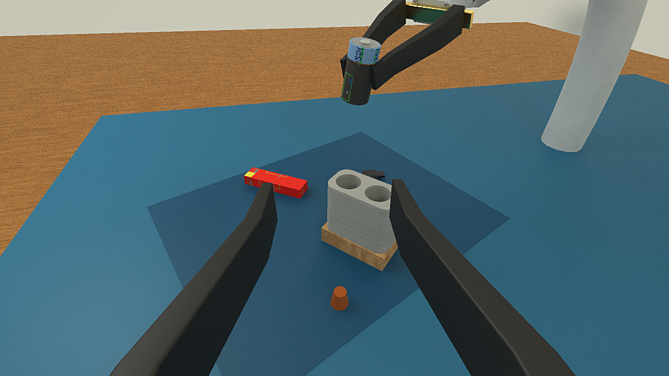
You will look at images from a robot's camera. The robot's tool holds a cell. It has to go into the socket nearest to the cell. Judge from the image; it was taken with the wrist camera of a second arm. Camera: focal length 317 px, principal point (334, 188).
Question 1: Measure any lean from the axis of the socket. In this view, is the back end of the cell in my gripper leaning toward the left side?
No
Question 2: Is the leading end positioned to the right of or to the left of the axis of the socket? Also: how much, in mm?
Right, 1 mm
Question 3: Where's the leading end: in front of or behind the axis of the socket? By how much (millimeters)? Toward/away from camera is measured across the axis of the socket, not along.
Behind, 11 mm
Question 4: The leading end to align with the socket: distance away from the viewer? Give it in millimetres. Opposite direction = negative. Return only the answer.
-11
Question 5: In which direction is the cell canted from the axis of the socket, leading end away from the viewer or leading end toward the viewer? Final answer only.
Away
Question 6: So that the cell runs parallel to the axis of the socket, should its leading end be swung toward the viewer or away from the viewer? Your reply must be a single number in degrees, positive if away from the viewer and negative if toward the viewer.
-5
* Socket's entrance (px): (348, 181)
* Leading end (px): (354, 98)
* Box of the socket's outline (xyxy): [335, 174, 361, 189]
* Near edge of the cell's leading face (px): (354, 105)
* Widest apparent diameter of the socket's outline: 25 px
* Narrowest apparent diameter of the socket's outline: 15 px
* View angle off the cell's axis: 63°
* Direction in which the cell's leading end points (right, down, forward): [-0.13, 0.72, 0.68]
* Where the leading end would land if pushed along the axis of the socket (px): (349, 175)
